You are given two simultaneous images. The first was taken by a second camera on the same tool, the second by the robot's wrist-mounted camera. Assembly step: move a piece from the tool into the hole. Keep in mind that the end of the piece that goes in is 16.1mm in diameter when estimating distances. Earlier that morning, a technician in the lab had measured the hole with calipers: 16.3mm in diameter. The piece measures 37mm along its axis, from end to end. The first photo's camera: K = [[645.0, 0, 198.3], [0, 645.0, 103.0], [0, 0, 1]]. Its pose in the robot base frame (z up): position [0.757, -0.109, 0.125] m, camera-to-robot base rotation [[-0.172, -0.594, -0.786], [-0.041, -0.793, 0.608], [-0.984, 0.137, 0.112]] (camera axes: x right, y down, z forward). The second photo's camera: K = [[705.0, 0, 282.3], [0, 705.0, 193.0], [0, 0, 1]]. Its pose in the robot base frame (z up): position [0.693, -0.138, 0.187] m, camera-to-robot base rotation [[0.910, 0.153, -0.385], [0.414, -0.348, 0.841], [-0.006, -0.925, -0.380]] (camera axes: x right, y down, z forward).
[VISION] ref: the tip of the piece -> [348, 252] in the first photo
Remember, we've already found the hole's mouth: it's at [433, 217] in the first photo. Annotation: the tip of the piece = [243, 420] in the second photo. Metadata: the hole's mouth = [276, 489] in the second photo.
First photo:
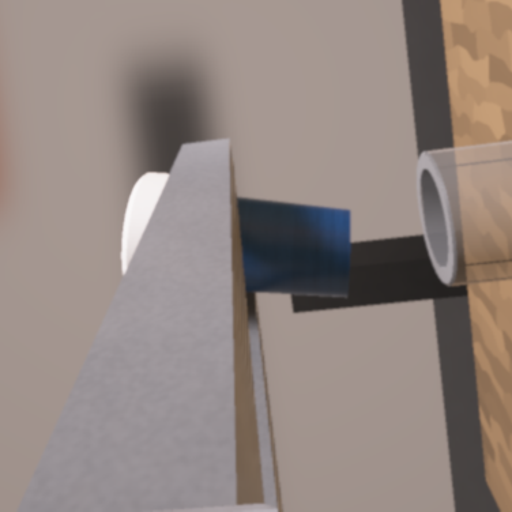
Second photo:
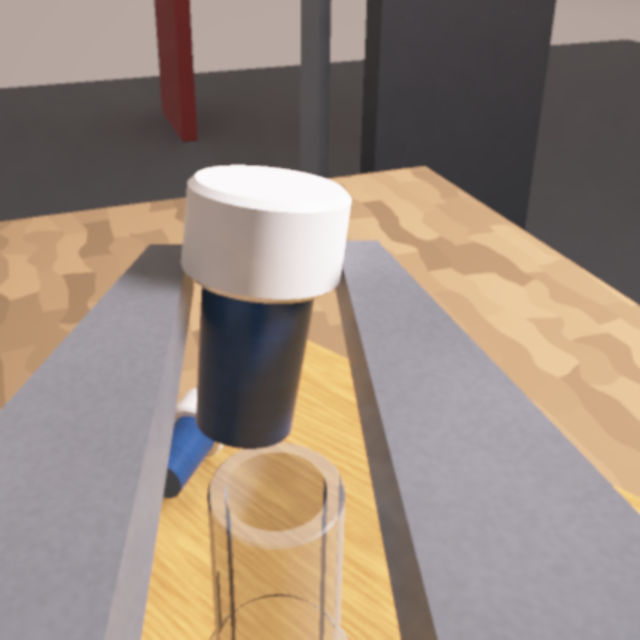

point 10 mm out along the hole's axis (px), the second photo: [275, 439]
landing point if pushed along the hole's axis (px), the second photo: [246, 493]
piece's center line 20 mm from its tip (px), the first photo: [231, 242]

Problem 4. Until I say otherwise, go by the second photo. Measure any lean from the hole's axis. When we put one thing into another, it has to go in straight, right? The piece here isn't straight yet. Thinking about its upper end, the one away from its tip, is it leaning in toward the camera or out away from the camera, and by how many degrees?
Out away from the camera, 8.8 degrees.

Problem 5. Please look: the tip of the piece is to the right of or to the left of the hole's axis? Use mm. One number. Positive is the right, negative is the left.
-4.7

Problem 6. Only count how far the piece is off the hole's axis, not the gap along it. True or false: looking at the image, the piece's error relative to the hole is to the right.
False
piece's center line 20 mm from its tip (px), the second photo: [257, 295]

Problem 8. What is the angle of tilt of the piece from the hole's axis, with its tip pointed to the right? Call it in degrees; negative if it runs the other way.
-7.1

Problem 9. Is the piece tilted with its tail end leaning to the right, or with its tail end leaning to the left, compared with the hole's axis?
right
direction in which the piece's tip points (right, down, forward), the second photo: [-0.11, 0.97, 0.23]
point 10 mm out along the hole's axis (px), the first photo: [371, 224]

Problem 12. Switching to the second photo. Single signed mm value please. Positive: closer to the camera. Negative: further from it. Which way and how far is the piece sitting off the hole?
0.7

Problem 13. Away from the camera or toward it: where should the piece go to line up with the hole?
Away from it
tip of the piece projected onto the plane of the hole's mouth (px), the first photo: [435, 243]

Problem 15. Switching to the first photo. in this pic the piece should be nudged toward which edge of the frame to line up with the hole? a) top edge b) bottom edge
a

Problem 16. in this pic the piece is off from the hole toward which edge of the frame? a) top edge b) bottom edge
b

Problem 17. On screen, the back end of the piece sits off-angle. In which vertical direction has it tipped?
Up

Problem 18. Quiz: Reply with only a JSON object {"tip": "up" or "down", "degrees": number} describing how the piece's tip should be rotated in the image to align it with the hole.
{"tip": "up", "degrees": 11.1}
